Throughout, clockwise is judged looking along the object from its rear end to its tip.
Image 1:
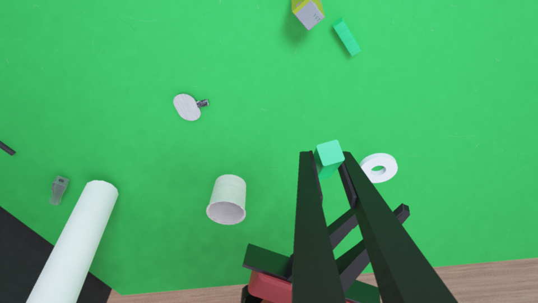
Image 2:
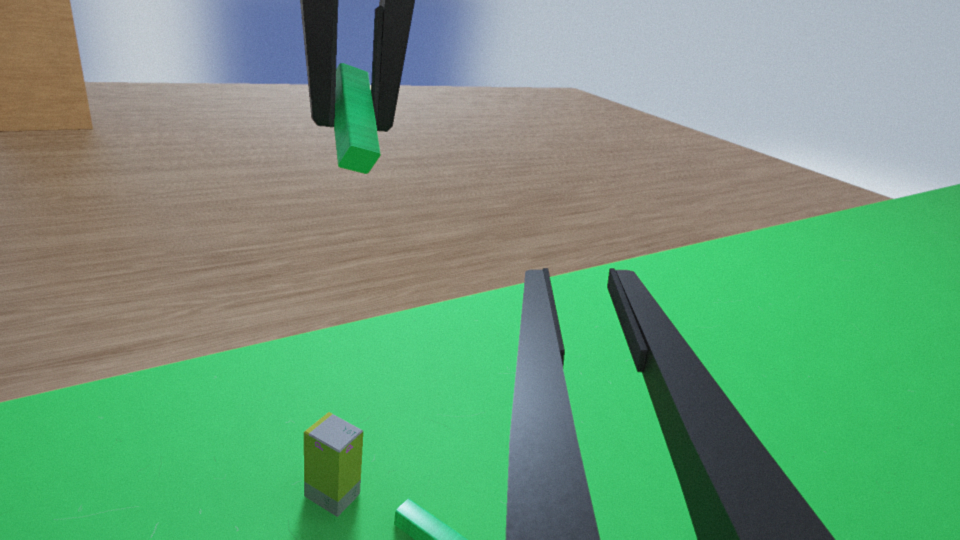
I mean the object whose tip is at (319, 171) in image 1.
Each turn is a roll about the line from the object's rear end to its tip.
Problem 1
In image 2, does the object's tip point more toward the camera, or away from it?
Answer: Toward
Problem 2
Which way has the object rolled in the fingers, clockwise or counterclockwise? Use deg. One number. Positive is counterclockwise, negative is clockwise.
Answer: 16
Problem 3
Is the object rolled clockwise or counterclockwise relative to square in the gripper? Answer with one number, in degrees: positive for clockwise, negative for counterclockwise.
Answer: -16
